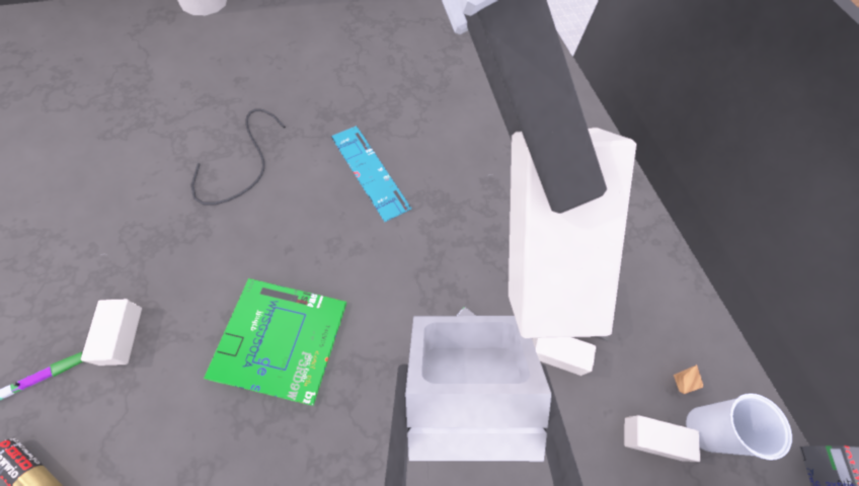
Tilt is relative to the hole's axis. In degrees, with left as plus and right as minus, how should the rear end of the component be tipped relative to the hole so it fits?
-1.8°

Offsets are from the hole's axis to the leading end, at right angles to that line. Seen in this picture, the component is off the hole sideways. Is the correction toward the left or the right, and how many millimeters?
Toward the left, 21.5 mm

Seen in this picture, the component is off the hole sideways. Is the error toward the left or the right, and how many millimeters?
Toward the right, 21.5 mm
